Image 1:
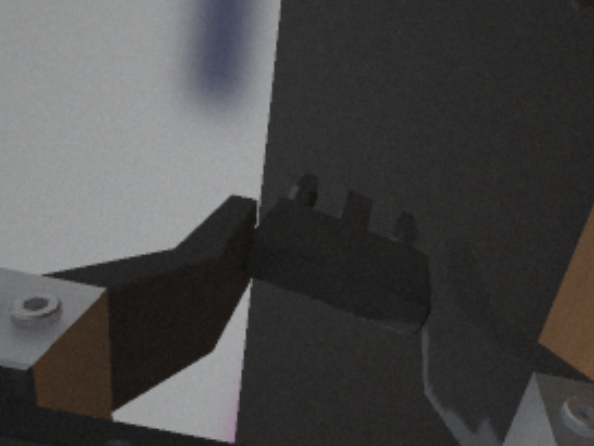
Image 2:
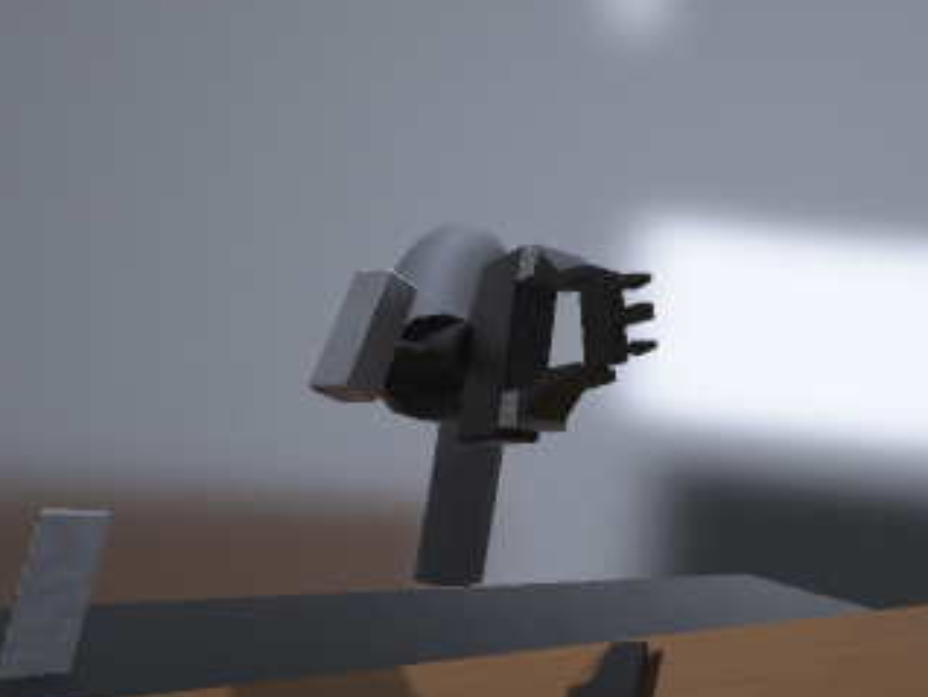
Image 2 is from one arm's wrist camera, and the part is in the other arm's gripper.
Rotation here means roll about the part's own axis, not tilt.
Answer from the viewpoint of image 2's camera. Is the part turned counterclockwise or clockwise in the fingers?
counterclockwise
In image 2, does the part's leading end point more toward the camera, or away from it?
toward
